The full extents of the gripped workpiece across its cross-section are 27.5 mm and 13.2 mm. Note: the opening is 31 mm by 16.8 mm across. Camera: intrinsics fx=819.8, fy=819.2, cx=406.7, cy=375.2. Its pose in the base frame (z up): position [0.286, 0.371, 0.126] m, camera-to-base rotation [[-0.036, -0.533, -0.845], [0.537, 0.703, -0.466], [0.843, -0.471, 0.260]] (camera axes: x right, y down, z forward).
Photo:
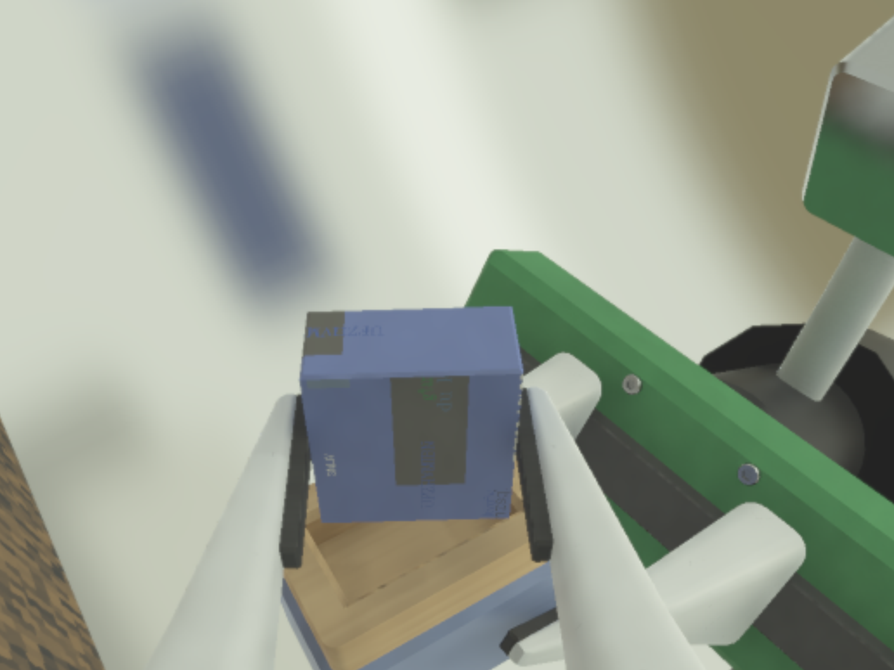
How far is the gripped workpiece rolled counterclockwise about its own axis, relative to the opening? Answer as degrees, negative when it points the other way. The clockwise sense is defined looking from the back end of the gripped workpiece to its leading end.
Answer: -28
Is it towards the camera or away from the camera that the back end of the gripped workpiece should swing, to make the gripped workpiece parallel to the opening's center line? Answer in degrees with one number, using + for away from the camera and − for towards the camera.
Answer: -1
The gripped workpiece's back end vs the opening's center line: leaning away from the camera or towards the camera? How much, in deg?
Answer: 1° away
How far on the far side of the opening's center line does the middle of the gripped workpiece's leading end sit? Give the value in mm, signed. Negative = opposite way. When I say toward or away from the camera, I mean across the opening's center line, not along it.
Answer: -2.6
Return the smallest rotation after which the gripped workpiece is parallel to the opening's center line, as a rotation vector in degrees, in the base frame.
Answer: [1, 4, 0]
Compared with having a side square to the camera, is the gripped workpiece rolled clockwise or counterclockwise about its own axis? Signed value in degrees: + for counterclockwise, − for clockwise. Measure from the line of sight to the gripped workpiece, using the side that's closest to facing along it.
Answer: 0
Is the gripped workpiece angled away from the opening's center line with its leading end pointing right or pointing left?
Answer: Left
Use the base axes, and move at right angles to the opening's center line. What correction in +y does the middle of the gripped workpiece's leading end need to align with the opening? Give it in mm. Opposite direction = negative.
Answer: -2.8
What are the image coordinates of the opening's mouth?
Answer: (410, 514)
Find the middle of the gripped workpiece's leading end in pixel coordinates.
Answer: (414, 487)
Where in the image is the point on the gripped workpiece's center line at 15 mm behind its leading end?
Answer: (412, 419)
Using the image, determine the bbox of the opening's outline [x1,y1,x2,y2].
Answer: [303, 441, 518, 598]
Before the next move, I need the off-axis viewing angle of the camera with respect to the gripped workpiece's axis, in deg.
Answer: 39
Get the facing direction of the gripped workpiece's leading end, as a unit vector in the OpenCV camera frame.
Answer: [0.02, 0.73, 0.68]
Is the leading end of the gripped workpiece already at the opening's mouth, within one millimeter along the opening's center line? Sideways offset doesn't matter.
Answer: No
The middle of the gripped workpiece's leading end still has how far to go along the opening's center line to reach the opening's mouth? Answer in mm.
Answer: 10.3 mm
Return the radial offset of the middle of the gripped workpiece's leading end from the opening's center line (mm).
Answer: 2.9
